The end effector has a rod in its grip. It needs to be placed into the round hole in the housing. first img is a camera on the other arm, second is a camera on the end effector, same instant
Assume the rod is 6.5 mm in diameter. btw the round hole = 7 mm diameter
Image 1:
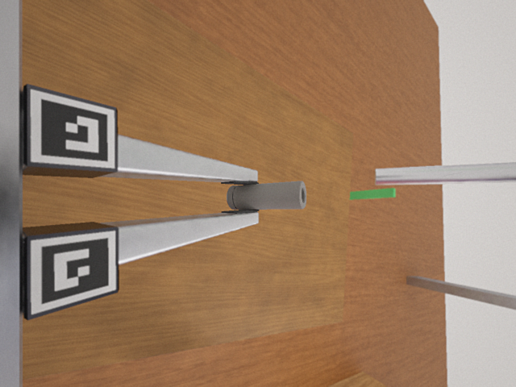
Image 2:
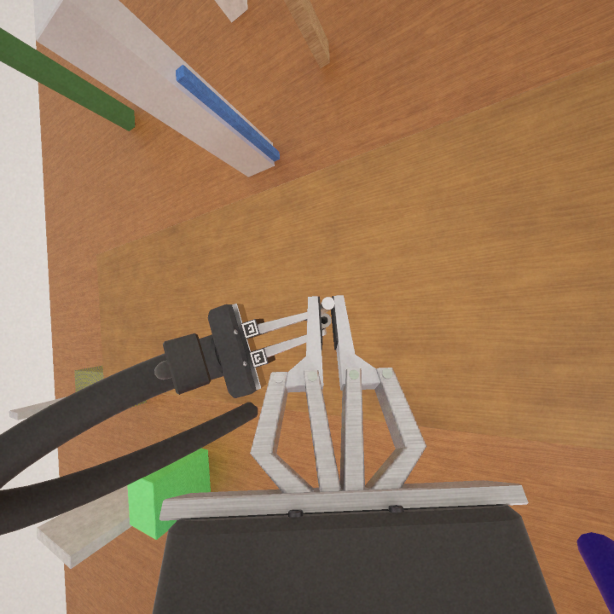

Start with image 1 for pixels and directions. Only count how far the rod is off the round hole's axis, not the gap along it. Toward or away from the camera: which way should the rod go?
Away from the camera

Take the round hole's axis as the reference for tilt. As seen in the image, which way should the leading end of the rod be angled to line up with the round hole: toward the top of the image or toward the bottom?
bottom

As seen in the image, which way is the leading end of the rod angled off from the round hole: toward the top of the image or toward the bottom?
top

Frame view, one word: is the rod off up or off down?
up

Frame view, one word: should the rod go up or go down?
down

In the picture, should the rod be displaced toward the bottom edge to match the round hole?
Yes
